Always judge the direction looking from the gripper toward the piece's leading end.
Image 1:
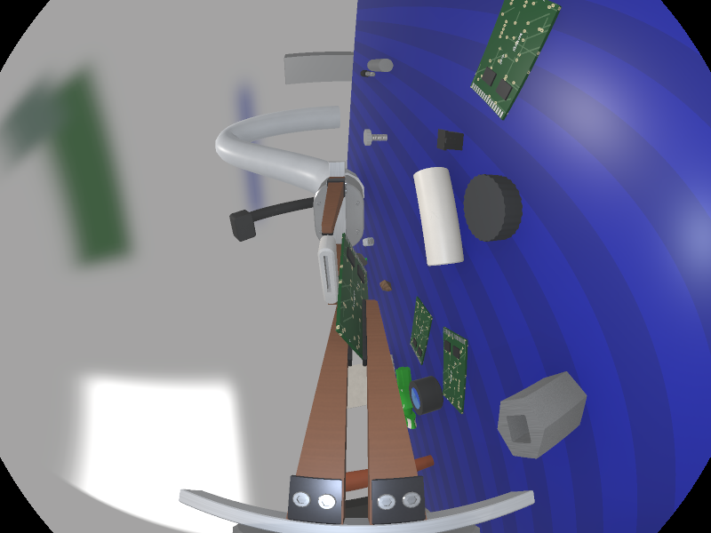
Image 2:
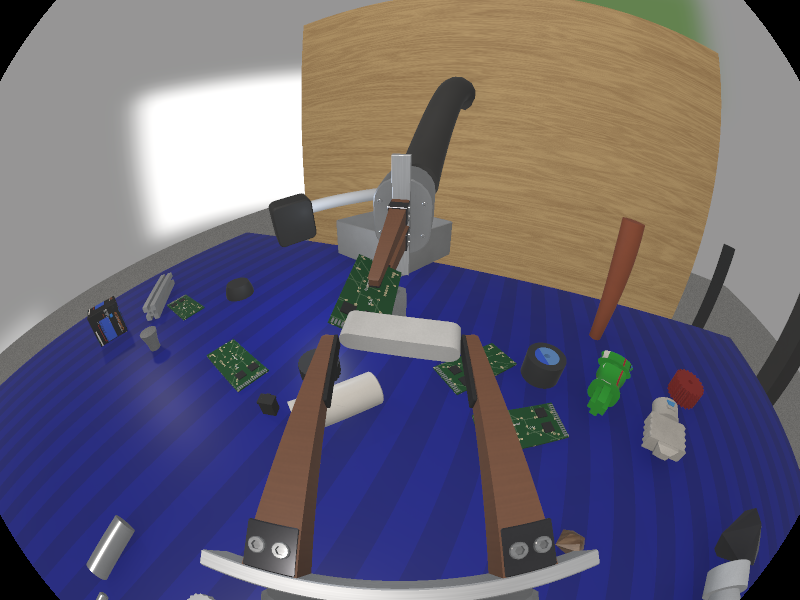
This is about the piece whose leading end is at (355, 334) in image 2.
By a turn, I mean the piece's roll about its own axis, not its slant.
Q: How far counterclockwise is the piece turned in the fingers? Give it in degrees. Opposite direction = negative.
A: 23.7
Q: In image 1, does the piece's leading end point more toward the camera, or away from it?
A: away
